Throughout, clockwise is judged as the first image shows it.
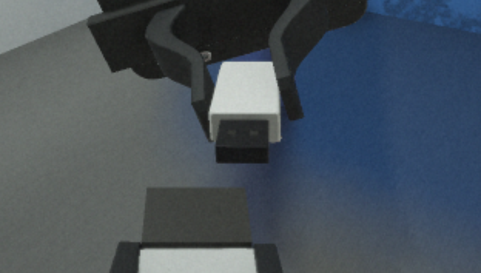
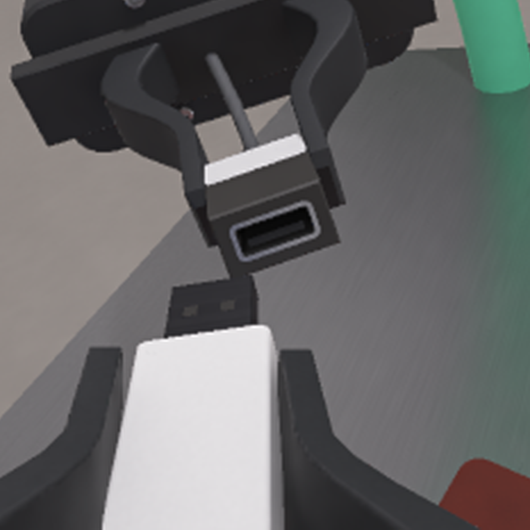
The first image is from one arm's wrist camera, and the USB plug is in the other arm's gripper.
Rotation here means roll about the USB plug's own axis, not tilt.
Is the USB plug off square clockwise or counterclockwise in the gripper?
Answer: Clockwise
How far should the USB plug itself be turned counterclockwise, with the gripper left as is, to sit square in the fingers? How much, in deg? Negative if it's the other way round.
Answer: 14
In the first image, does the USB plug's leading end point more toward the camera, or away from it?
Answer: Toward
